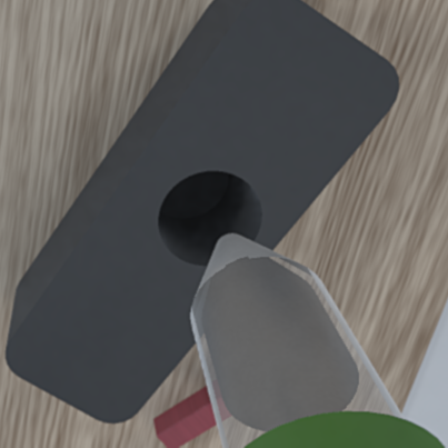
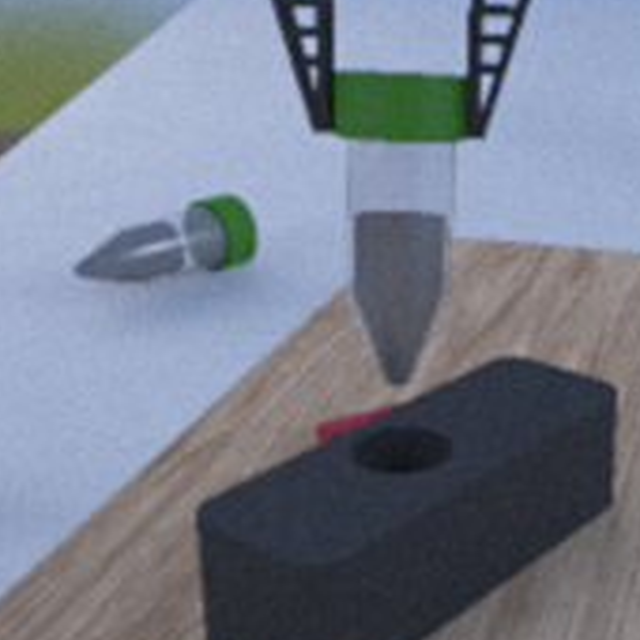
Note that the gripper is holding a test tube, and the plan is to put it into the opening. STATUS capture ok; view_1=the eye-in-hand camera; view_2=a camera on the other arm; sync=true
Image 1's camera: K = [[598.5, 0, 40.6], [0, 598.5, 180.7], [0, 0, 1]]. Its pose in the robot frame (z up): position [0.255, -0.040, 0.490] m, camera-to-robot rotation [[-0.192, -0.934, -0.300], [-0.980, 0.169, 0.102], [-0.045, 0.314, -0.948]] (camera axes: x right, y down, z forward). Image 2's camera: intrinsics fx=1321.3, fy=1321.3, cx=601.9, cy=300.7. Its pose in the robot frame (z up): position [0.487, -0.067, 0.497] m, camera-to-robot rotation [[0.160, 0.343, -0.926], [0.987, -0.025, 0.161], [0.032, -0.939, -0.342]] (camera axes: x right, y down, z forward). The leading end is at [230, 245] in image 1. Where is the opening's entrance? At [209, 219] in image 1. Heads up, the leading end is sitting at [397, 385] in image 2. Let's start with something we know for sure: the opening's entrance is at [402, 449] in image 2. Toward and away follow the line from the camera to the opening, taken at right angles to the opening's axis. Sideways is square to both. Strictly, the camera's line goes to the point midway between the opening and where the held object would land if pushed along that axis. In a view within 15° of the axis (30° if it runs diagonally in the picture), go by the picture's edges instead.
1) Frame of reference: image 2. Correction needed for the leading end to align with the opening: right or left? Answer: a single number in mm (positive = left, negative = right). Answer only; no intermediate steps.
-0.8

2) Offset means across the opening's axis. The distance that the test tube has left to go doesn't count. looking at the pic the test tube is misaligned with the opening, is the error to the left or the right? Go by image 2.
to the left

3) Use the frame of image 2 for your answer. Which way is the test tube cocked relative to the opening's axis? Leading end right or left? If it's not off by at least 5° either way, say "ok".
ok

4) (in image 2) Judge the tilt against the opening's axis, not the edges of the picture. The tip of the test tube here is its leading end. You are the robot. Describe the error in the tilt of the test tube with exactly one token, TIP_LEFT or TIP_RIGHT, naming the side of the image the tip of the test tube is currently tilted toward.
TIP_LEFT

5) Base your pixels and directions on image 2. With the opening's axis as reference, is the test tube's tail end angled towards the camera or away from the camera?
Away

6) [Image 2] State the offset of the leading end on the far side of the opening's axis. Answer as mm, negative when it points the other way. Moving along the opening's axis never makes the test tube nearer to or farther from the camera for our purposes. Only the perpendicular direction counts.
-0.8

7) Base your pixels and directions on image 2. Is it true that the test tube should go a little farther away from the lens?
Yes

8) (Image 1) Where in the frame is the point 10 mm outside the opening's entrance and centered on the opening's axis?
[219, 235]

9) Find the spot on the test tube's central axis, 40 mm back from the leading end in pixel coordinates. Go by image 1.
[288, 383]

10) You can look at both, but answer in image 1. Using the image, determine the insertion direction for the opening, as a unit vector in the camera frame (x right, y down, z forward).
[0.04, -0.31, 0.95]

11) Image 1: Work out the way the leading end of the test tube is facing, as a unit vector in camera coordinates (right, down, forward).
[0.05, -0.46, 0.89]

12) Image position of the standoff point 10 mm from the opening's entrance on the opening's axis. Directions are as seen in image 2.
[401, 412]

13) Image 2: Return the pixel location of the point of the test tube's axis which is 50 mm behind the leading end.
[400, 175]

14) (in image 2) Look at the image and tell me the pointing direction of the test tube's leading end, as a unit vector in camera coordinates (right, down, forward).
[-0.05, 0.98, 0.19]

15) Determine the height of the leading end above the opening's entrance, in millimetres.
17.5 mm

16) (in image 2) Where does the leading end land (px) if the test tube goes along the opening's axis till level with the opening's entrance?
[398, 451]

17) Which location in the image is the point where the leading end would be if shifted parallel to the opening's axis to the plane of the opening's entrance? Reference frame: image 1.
[212, 216]

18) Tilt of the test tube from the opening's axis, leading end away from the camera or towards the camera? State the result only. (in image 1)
Towards

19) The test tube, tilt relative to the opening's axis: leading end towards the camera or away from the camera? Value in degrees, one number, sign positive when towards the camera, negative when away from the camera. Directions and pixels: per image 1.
7

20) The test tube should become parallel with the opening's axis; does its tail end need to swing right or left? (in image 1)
Right

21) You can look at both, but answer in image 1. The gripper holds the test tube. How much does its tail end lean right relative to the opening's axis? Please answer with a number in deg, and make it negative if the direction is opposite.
-5
